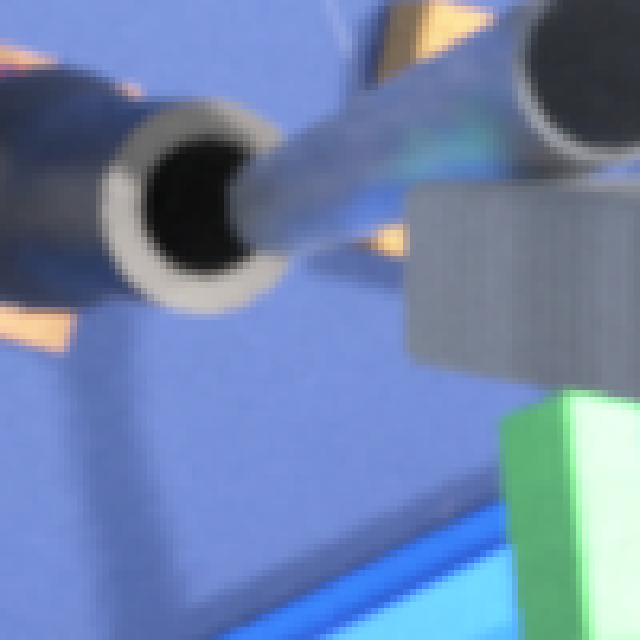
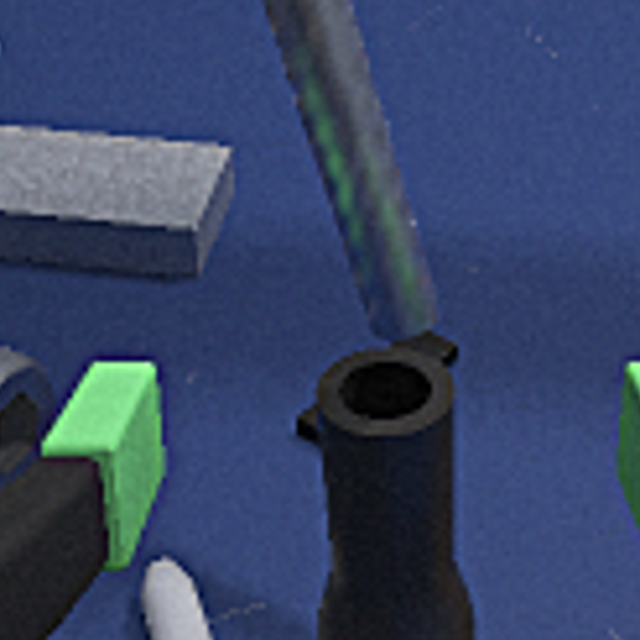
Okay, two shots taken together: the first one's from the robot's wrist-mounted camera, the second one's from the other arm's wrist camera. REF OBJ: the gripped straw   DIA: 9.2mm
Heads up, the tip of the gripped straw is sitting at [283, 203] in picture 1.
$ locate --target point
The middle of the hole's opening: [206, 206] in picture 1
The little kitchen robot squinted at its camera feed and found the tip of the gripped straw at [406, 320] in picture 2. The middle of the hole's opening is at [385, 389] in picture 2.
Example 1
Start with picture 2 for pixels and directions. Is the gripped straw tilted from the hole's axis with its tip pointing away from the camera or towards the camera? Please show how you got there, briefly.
If it were straight, the gripped straw would be seen about 55° from end-on
It's seen about 60° from end-on
Its tail end leans 60 - 55 = 5° away from the camera, so its tip points towards the camera
So: towards
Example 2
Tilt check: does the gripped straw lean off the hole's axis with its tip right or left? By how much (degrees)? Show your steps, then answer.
Tip at [406, 320]
30 mm back along its center line: [336, 98]
If it were straight, that would be at [399, 97]
The difference has a component of 62.8 px left
At about 8.92 px/mm, that's 62.8 / 8.92 = 7.0 mm
Its tail end leans asin(7.0 / 30) = 13° that way, so its tip points right
So: 13° right
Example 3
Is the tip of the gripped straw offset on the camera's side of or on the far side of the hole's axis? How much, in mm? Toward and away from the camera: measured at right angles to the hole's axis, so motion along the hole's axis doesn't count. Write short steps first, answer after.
Picture 2: tip at [406, 320], hole at [385, 389]
Picture 1: tip at [283, 203], hole at [206, 206]
Let g be the gap along the axis, d the offset away from picture 2's camera, and s the offset to the right in picture 2
s ≈ 3.1 mm
In picture 2 it looks 8.6 mm out along the axis: 0.78 g + 0.62 d - 0.01 s = 8.6
In picture 1 it looks -0.9 mm across the axis (down is positive): -1.0 d - 0.1 s = -0.9
Solving: g = 10.6 mm, d = 0.6 mm
So: 0.6 mm to the far side
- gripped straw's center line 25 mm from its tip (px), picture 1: [322, 187]
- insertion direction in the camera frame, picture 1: [-0.43, 0.00, 0.90]
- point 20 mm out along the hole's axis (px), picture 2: [379, 260]
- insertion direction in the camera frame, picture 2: [0.03, 0.76, 0.64]
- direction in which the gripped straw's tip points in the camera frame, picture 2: [0.27, 0.78, 0.56]
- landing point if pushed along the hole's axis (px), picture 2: [408, 385]
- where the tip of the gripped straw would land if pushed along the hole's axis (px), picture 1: [240, 199]
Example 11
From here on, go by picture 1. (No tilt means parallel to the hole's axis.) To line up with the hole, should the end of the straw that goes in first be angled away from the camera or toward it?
toward
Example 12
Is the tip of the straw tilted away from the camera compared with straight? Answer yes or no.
yes
